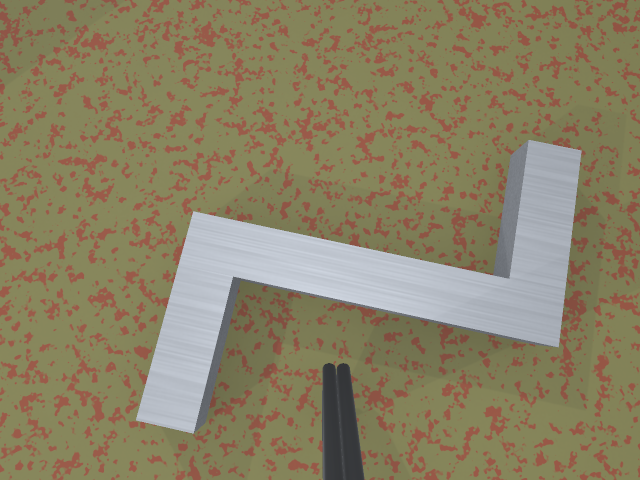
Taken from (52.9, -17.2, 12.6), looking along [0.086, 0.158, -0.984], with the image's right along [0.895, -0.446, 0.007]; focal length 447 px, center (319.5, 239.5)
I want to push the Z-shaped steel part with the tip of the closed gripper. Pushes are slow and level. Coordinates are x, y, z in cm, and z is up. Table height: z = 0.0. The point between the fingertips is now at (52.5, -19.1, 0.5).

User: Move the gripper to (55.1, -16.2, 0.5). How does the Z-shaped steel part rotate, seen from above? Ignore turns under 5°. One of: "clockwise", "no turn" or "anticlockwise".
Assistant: no turn

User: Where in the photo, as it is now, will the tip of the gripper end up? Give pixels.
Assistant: (373, 252)

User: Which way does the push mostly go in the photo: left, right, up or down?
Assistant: up

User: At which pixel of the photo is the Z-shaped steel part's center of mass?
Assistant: (368, 279)

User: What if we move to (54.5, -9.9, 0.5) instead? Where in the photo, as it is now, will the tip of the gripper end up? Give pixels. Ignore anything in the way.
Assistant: (254, 71)

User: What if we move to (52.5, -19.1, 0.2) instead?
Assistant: (335, 391)
